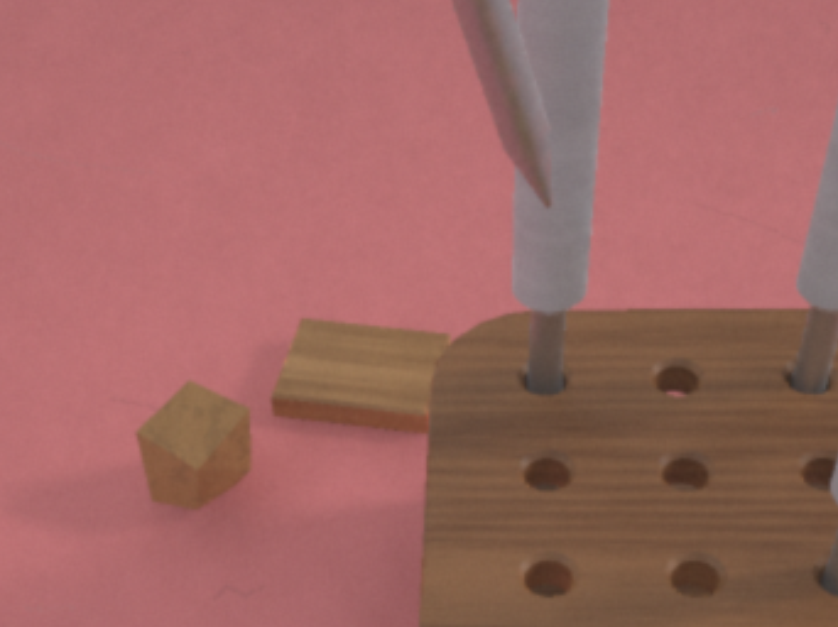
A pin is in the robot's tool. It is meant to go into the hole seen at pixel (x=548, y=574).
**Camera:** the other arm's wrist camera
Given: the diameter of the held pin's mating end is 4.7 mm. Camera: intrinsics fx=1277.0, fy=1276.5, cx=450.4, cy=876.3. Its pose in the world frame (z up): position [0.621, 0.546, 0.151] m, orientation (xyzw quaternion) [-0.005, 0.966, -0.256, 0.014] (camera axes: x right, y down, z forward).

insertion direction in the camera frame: [0.02, 0.50, 0.87]
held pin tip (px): x=549, y=205
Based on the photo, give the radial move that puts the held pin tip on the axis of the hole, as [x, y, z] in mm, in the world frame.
[-1.5, 10.5, 0.0]
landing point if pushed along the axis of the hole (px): x=535, y=512
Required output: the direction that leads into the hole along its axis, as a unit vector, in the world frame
[0.00, 0.00, -1.00]
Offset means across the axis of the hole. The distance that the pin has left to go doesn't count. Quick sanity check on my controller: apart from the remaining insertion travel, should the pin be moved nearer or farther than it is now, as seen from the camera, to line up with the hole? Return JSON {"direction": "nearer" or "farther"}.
{"direction": "nearer"}
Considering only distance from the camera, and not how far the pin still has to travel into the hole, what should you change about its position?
Move it closer to the camera
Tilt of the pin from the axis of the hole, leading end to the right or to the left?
right
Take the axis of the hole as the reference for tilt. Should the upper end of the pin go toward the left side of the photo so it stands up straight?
No
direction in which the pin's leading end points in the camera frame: [0.36, 0.48, 0.80]
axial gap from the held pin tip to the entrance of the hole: 41.1 mm
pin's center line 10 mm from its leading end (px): x=516, y=108
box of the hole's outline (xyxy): [524, 555, 573, 592]
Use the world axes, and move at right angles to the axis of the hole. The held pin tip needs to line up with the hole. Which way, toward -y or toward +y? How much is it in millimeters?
10.5 mm +y
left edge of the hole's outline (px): x=524, y=573
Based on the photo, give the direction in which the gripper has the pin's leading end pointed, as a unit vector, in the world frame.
[-0.34, 0.01, -0.94]
